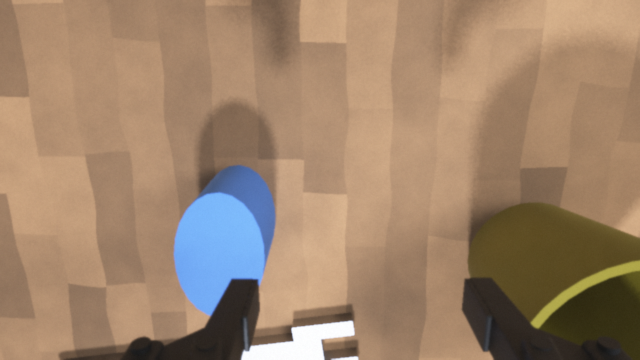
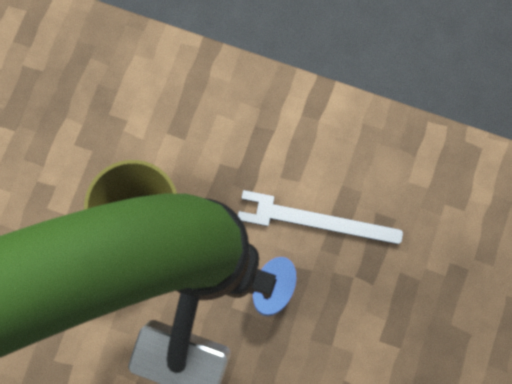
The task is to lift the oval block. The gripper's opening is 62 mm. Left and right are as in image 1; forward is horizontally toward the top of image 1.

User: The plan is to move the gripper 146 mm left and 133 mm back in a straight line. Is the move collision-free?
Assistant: Yes
